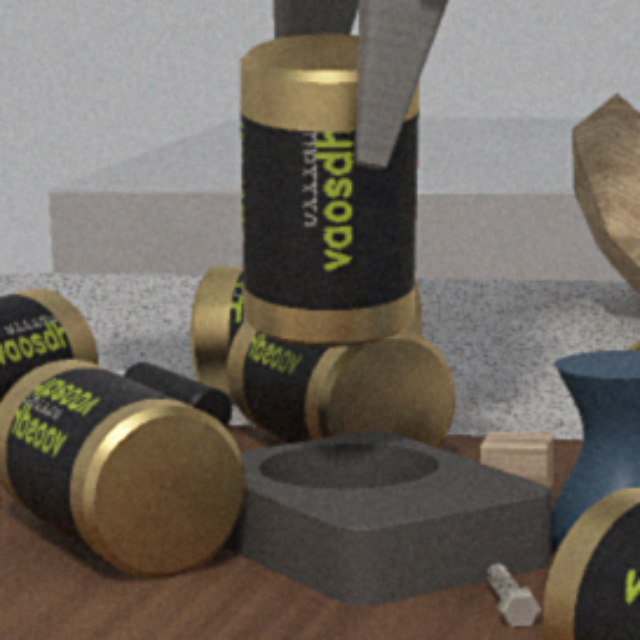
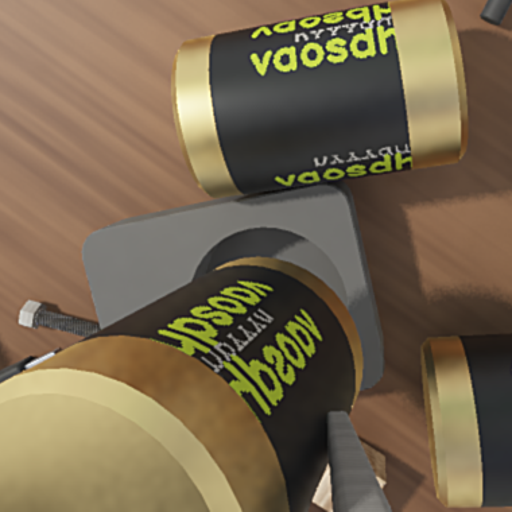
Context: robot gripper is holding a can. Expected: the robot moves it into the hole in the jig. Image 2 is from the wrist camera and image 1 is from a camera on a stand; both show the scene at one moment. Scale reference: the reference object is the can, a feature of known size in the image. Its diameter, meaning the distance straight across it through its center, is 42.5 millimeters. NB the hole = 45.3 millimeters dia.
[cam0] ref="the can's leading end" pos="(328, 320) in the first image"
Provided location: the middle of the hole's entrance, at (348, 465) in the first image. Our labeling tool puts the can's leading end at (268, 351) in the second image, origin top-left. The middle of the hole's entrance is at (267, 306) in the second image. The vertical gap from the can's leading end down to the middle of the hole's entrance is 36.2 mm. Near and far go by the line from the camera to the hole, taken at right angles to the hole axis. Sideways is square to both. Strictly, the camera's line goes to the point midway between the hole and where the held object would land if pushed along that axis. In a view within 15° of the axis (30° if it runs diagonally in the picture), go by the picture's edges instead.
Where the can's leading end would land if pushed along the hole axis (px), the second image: (290, 300)
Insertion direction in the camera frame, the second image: [0.14, -0.12, 0.98]
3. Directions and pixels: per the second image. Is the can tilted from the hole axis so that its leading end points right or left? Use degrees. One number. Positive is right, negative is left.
9.0
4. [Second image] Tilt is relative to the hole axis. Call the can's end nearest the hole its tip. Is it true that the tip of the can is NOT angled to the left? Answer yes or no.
yes
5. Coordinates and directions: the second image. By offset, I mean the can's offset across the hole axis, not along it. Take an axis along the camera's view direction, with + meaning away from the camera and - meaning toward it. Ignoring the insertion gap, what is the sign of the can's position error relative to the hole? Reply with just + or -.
-
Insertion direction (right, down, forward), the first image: [0.03, 0.96, 0.28]
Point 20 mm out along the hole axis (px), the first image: (347, 388)
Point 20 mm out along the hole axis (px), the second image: (253, 332)
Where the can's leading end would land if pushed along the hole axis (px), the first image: (331, 460)
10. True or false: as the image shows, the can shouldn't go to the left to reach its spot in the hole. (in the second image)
False
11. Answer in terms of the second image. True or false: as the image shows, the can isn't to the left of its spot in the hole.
True
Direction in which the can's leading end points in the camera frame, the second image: [0.29, -0.09, 0.95]
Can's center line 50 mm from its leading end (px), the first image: (329, 123)
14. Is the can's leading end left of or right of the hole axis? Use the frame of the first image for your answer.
Left
